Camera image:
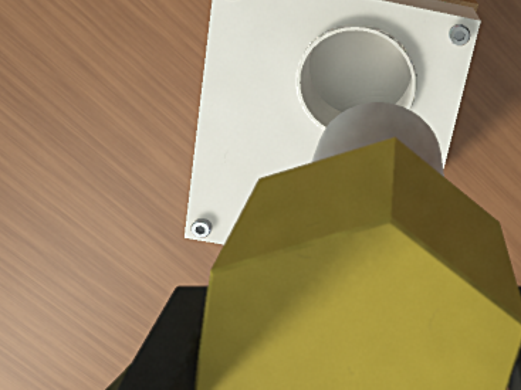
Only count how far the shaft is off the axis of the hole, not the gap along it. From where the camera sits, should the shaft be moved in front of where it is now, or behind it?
in front
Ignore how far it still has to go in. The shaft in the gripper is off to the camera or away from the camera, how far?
Away from the camera, 6.6 mm.
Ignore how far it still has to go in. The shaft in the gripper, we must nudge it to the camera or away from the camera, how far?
To the camera, 6.6 mm.
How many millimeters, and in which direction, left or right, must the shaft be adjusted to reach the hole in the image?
9.9 mm, left
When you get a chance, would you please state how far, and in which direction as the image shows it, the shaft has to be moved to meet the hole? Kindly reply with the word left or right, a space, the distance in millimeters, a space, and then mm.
left 9.9 mm
